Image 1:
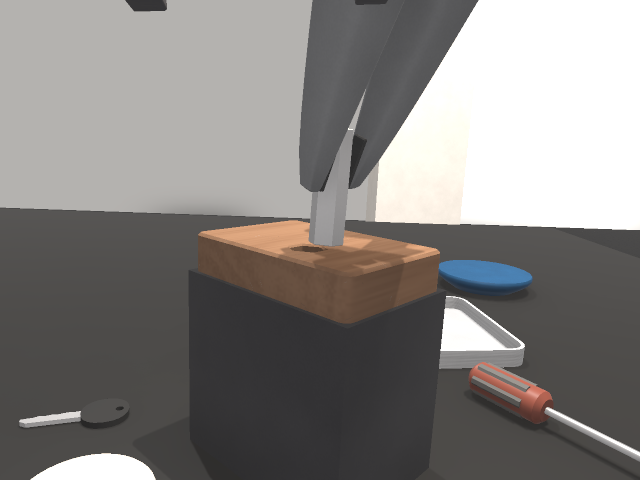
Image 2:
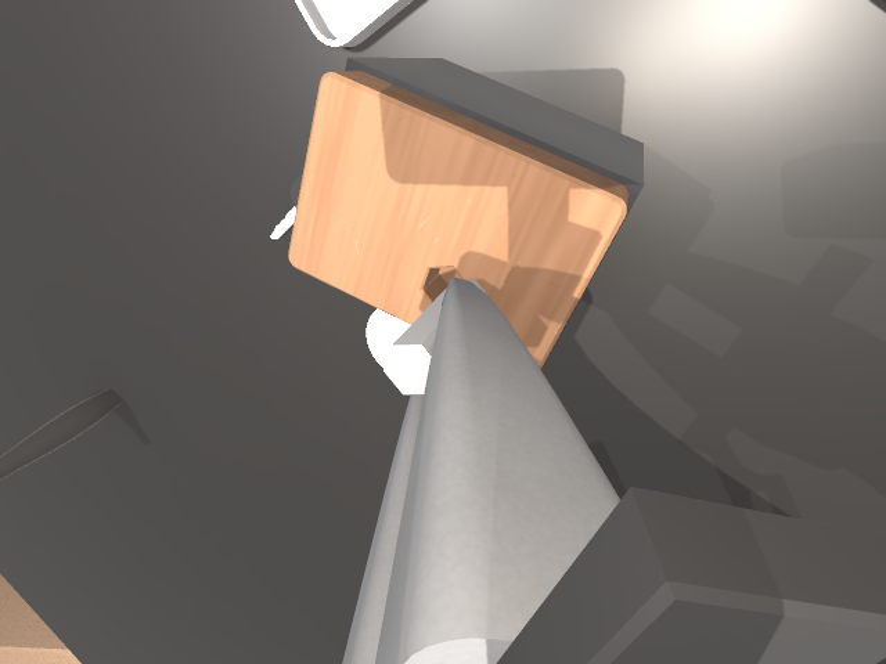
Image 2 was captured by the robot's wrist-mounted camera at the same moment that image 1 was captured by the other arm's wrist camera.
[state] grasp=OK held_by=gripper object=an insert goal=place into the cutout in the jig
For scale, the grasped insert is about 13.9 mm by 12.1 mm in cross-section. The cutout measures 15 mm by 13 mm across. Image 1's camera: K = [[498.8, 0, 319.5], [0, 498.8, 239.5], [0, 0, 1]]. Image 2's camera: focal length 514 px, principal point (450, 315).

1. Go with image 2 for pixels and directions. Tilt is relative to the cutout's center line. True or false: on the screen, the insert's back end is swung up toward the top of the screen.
True
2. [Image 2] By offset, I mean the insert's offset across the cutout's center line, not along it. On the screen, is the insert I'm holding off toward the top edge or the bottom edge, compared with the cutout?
bottom
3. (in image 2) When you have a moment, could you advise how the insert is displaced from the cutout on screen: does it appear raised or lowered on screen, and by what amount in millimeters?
Lowered, 1 mm
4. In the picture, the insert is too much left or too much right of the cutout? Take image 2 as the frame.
Too much right
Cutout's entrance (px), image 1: (307, 247)
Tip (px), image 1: (325, 243)
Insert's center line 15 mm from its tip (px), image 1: (328, 205)
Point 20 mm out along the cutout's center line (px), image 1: (309, 198)
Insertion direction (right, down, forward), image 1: [-0.05, 0.98, 0.20]
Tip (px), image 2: (467, 299)
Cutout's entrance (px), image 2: (444, 289)
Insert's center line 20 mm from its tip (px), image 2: (446, 326)
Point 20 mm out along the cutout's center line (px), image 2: (420, 317)
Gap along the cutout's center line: 3 mm
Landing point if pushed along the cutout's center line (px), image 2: (470, 295)
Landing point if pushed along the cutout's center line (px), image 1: (325, 250)
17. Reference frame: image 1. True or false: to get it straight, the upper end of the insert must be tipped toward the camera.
True
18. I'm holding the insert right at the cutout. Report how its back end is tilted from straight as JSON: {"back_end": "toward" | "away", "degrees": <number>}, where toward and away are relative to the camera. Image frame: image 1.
{"back_end": "away", "degrees": 3}
